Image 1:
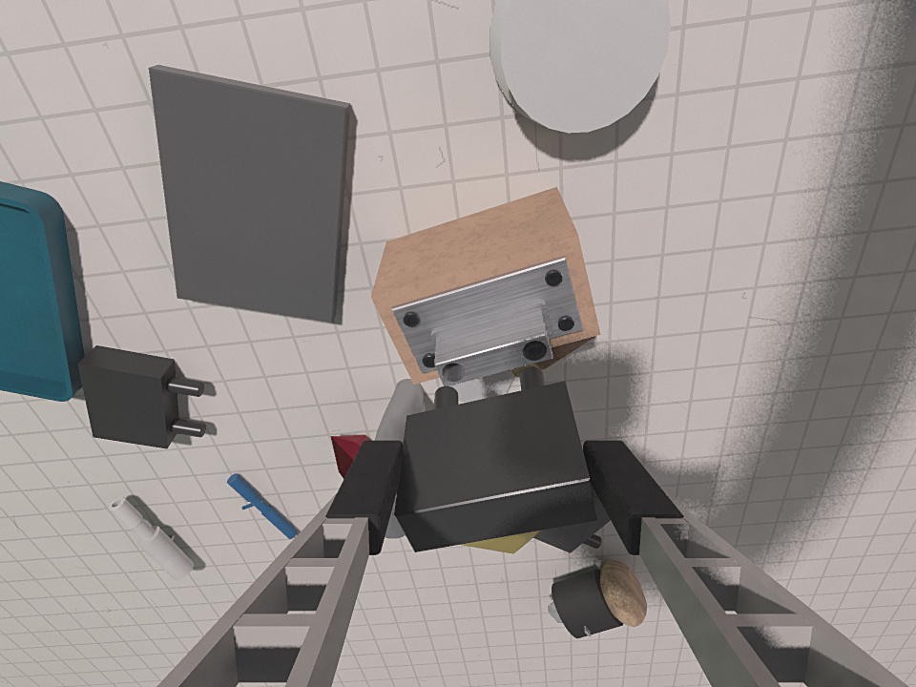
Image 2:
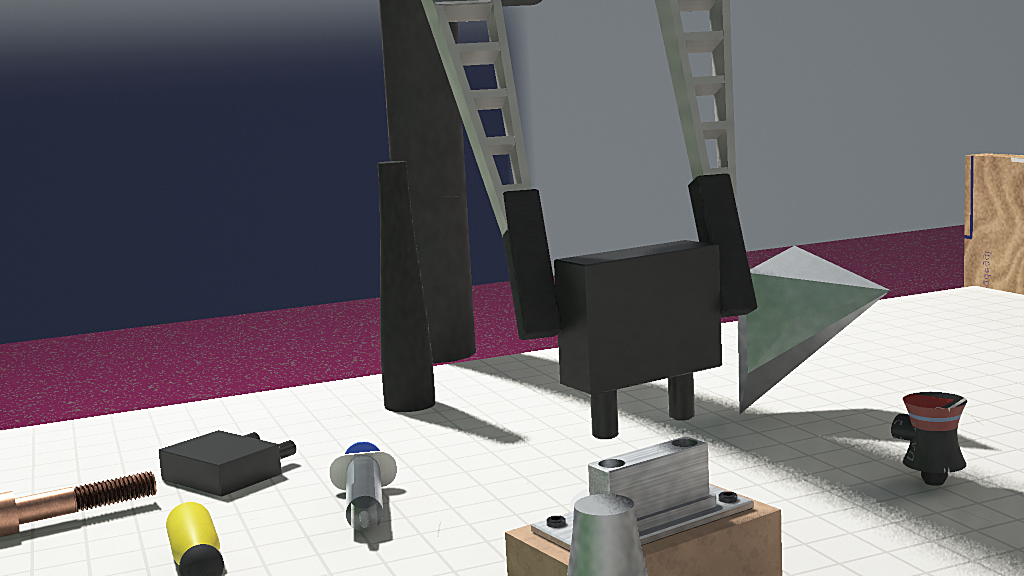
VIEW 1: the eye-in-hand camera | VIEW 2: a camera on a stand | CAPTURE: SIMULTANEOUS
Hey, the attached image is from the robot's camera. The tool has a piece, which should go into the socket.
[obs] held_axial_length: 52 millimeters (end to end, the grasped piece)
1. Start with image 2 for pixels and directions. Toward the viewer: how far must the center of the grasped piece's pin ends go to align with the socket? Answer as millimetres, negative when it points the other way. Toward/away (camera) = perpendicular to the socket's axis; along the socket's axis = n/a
-3.0

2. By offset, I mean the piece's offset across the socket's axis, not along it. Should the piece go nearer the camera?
No

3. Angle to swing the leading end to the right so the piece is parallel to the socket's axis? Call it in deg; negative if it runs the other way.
0

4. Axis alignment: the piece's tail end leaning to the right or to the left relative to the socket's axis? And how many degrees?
0°

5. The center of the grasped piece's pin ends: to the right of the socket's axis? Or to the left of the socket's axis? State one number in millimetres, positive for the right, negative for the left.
-1.0

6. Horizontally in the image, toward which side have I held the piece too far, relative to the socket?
The left.

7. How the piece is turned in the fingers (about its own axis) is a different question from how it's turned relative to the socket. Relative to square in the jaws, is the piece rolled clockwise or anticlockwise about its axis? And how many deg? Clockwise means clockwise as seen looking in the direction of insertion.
Anticlockwise, 16°

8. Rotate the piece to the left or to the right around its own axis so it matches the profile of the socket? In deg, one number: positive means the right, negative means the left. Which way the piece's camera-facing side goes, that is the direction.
3

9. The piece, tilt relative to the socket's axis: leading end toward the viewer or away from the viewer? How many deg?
0°
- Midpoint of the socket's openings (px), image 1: (493, 361)
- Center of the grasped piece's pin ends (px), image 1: (488, 384)
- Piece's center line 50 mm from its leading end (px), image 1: (496, 512)
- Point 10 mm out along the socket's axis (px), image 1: (495, 380)
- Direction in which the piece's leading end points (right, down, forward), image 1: [0.00, -0.57, 0.82]
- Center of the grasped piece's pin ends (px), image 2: (644, 426)
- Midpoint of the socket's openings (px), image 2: (648, 452)
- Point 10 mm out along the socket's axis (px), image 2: (647, 420)
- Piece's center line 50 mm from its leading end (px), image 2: (637, 258)
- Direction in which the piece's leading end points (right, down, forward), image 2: [0.06, 0.98, 0.17]
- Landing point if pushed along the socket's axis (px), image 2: (645, 456)
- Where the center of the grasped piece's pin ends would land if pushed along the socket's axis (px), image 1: (487, 367)

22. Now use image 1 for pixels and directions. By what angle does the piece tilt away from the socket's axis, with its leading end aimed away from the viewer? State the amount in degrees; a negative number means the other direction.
0
